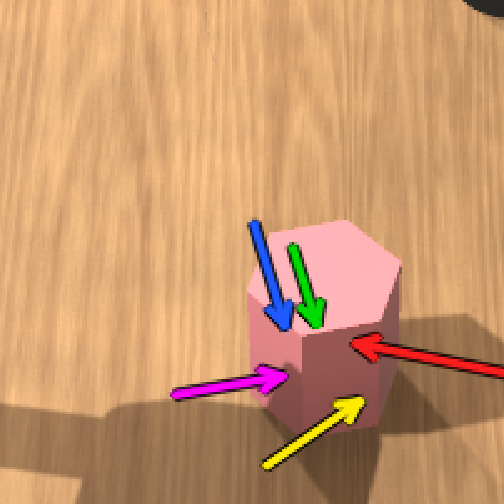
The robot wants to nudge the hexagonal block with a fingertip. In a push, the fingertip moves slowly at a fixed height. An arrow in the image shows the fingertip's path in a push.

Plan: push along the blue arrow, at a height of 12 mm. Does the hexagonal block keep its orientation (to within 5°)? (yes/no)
no
